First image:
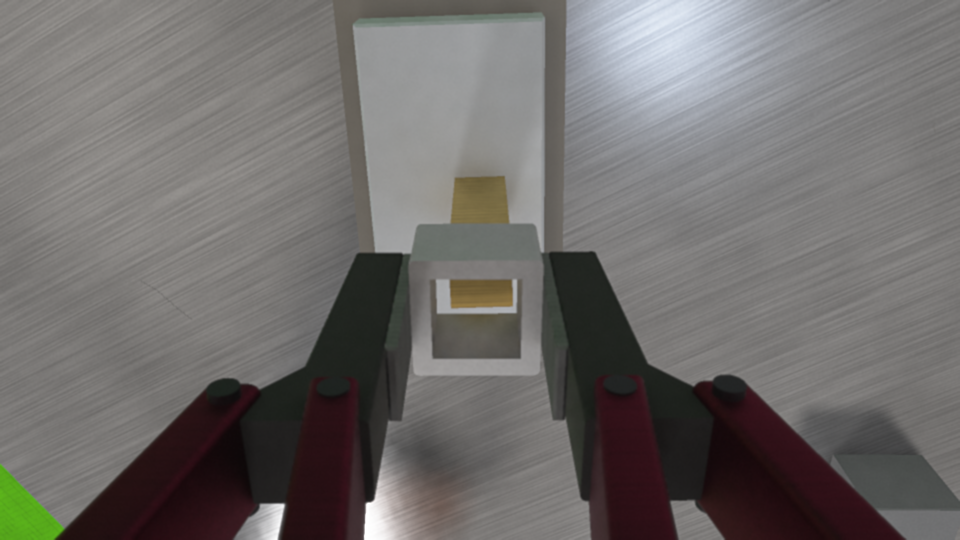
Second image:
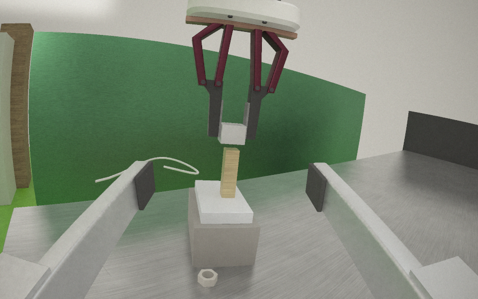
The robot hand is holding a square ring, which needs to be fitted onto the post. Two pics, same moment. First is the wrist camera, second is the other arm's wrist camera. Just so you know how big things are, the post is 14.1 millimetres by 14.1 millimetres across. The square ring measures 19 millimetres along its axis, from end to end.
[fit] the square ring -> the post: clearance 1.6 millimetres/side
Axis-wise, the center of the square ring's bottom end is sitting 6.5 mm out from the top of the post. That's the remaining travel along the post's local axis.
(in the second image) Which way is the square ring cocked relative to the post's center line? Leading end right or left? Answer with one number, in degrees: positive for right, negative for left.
0.0

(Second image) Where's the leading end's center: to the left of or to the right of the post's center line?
Left

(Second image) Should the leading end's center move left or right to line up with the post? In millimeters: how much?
Right, 1.6 mm

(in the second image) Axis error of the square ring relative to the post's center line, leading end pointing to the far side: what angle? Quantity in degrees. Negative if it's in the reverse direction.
0.0

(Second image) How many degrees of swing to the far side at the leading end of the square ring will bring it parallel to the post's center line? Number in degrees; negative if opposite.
0.0

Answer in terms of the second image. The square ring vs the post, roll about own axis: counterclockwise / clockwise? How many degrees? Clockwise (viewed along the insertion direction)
Clockwise, 1.6°

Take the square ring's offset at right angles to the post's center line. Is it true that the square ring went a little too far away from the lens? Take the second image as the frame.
Yes

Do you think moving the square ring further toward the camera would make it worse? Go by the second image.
No

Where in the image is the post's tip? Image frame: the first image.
[480, 279]

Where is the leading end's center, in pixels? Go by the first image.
[476, 277]

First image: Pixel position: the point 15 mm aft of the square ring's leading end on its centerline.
[476, 310]

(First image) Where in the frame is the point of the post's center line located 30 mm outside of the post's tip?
[481, 349]

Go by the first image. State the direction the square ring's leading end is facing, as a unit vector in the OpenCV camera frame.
[0.00, -0.42, 0.91]

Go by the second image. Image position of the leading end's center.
[230, 142]

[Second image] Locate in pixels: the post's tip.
[231, 149]

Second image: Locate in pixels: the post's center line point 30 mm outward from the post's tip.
[234, 120]

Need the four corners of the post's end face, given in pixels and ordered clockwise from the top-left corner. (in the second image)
[223, 147], [236, 147], [239, 150], [226, 150]

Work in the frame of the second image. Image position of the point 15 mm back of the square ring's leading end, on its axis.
[232, 127]

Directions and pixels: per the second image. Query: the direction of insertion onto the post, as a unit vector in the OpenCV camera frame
[-0.10, 0.97, 0.21]

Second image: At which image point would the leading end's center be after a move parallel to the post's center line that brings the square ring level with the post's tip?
[230, 148]

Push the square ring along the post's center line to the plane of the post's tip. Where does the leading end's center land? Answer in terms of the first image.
[476, 264]
